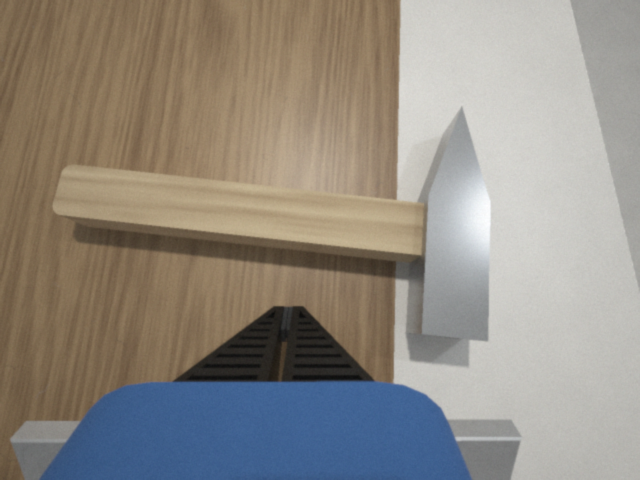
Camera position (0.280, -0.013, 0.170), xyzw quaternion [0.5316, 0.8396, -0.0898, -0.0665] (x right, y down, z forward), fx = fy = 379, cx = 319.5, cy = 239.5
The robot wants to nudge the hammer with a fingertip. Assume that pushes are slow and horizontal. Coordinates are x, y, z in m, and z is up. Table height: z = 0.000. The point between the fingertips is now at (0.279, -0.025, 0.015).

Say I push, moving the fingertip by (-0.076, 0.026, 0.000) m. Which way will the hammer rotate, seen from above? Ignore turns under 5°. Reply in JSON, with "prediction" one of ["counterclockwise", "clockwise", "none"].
{"prediction": "clockwise"}
